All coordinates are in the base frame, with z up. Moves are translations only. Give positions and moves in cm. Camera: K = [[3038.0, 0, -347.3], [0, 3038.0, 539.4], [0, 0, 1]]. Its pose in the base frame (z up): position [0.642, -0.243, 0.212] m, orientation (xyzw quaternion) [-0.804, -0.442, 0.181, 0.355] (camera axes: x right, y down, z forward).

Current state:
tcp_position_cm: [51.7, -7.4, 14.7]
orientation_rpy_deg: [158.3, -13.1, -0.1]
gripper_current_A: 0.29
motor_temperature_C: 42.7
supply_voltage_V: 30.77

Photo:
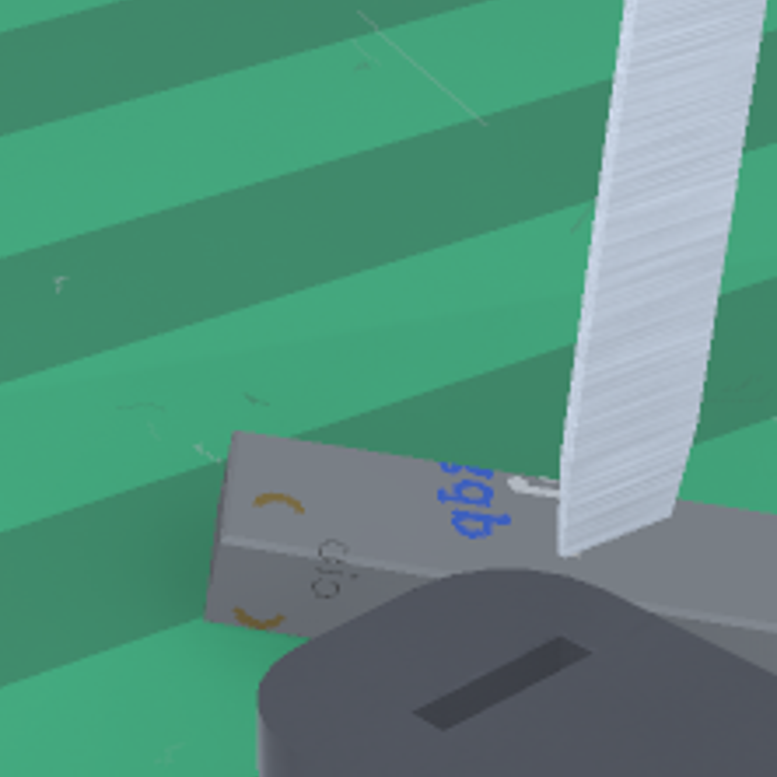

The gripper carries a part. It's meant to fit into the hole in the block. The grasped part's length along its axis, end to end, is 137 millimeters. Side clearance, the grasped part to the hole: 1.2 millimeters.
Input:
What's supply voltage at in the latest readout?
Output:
30.77 V
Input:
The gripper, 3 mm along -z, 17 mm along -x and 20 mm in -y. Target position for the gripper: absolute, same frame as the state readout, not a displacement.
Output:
[50.0, -9.4, 14.4]
